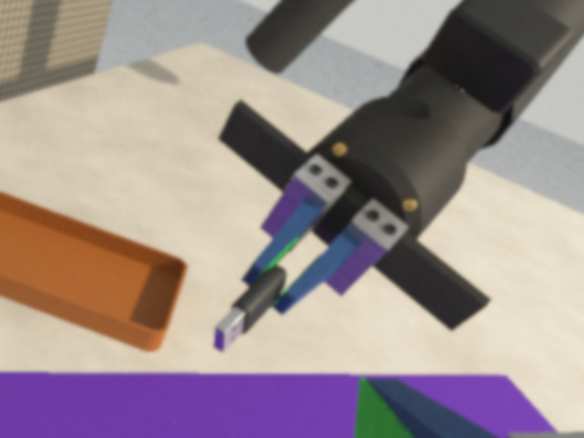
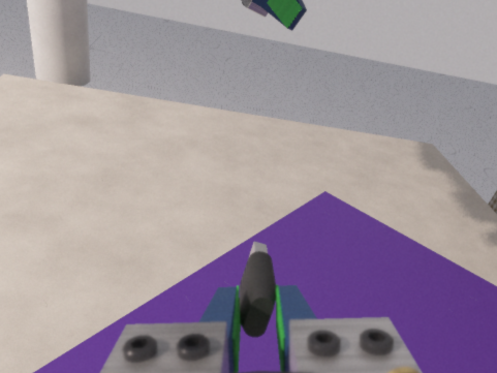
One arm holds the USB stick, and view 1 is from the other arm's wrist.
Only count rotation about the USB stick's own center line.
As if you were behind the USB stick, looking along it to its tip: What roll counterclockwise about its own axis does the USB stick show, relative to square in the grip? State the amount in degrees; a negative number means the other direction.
-19
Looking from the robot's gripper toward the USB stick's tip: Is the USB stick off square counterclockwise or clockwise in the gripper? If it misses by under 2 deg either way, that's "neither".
clockwise
